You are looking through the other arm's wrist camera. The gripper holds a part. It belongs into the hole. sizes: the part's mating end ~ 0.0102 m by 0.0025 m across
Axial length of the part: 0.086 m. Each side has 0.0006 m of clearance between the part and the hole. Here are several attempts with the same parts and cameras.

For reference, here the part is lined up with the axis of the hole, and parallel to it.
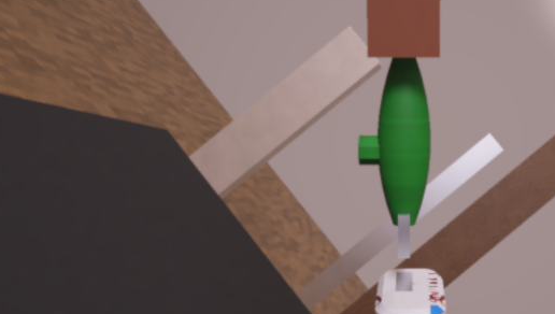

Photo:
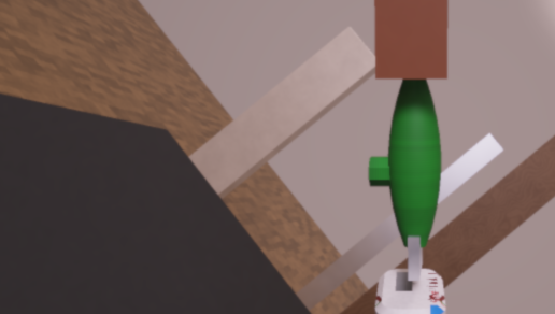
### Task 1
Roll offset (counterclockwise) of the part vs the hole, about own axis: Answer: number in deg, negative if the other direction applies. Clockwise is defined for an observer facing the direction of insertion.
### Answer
-4

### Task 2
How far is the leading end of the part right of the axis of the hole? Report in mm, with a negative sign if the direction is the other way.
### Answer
2.5

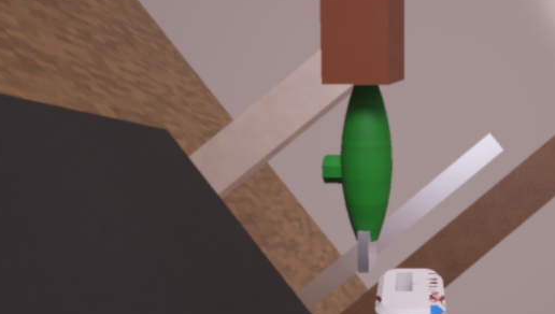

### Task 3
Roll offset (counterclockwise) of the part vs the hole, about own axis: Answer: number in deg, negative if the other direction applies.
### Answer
-7

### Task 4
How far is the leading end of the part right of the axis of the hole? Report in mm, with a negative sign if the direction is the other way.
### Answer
-8.3

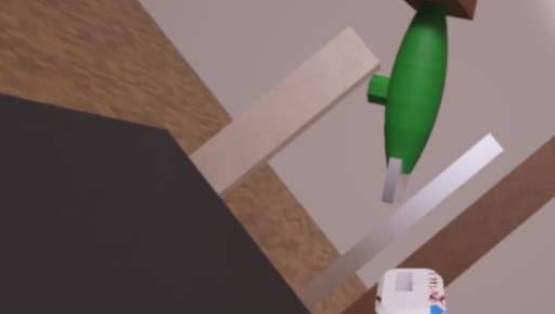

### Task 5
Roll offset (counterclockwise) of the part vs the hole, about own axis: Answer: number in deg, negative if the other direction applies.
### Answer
-14

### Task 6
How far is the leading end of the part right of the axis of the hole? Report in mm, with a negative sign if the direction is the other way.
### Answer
-2.4

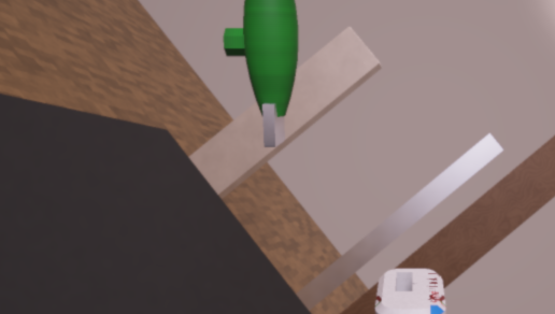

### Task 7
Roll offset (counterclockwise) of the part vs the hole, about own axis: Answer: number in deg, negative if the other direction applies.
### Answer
0

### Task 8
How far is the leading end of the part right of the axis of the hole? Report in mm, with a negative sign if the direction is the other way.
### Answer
-28.3

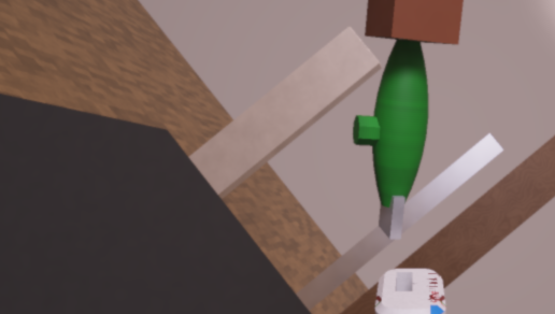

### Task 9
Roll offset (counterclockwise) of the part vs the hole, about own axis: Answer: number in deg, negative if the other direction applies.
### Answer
17

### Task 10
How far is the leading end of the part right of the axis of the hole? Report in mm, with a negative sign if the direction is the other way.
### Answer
-3.3

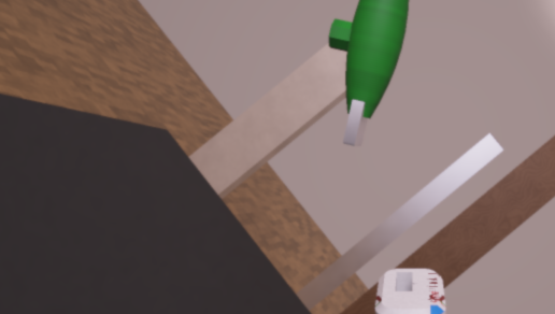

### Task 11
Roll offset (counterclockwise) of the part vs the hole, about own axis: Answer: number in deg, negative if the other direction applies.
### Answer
-5

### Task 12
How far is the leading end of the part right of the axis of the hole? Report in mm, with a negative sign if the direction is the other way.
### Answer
-11.2

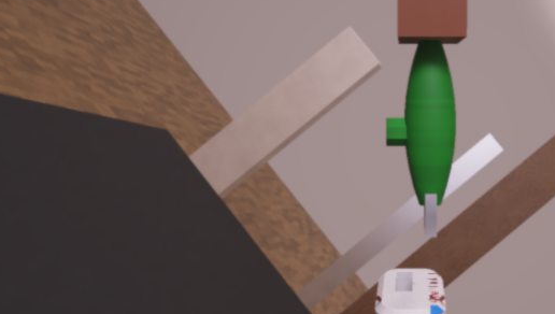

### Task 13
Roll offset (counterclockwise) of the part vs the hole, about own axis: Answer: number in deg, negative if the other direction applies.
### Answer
1

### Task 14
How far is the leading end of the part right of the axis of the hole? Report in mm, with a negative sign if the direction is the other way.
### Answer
5.8
